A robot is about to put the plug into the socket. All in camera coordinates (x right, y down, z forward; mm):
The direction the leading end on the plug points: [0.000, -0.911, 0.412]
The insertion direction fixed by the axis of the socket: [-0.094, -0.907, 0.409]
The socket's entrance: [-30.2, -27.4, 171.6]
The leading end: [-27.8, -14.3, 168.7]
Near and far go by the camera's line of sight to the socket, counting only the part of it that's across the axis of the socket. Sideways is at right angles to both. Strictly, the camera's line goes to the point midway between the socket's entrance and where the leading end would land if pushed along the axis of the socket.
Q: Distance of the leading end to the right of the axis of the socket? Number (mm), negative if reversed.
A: +1.6

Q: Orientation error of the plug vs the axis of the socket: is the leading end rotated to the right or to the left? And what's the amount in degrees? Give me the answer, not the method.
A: 5° right

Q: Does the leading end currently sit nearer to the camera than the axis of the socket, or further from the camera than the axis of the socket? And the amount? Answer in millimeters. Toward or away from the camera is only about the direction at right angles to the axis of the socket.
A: 2.6 mm further
